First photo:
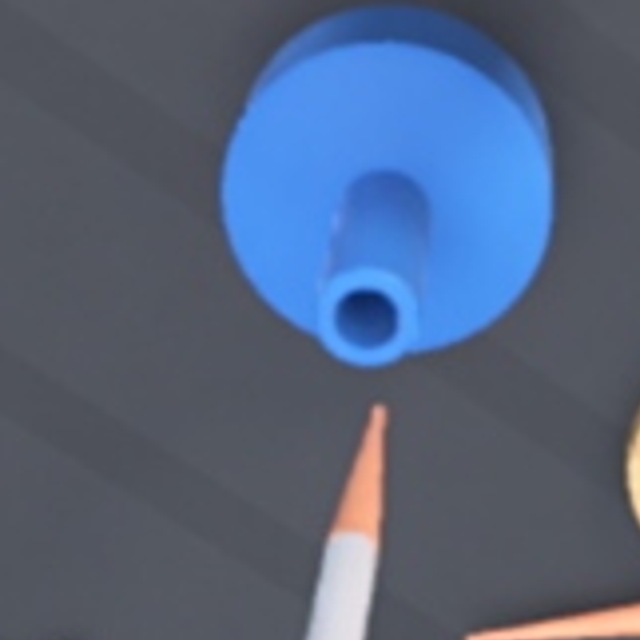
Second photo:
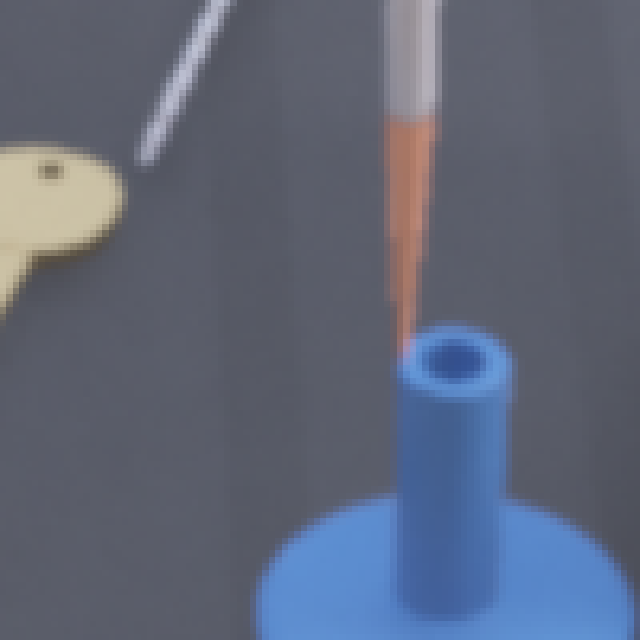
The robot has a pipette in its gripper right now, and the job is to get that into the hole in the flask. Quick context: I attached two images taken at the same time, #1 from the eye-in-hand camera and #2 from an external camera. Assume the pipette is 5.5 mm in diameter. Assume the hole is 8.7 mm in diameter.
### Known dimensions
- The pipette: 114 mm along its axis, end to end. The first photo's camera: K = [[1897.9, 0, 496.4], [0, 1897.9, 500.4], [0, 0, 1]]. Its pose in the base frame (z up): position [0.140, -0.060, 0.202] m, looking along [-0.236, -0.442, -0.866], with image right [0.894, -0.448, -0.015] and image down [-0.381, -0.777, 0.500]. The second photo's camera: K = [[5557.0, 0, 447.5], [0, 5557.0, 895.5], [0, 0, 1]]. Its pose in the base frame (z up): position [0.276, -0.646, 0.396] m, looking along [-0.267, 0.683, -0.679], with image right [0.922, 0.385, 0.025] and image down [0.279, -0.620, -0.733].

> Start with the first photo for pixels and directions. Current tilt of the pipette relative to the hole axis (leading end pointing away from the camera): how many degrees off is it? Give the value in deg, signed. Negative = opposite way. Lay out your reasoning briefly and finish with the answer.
Leading end at (379, 409)
50 mm back along its center line: (338, 621)
If it were straight, that would be at (346, 629)
The difference has a component of 6.2 px nearer to the camera
At about 7.97 px/mm, that's 6.2 / 7.97 = 0.8 mm
Its back end leans asin(0.8 / 50) = 1° that way, so its leading end points further from the camera
Answer: 1
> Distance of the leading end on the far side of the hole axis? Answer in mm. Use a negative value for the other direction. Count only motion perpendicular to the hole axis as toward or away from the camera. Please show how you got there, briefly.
The first photo: leading end at (379, 409), hole at (366, 319)
The second photo: leading end at (402, 358), hole at (453, 361)
Let g be the gap along the axis, d the offset away from the first photo's camera, and s the offset to the right in the first photo
s ≈ 3.4 mm
In the first photo it looks 11.0 mm out along the axis: 0.42 g + 0.91 d - 0.02 s = 11.0
In the second photo it looks 0.1 mm out along the axis: 0.8 g - 0.32 d - 0.52 s = 0.1
Solving: g = 6.1 mm, d = 9.4 mm
Answer: 9.4
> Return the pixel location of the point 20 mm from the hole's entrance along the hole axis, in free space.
(354, 389)
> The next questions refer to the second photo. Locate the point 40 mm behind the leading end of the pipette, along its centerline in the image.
(410, 77)
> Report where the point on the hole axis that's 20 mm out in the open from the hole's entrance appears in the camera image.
(457, 227)
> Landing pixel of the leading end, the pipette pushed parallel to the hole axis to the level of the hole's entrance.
(401, 398)
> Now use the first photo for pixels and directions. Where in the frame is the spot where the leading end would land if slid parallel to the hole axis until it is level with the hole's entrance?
(382, 388)
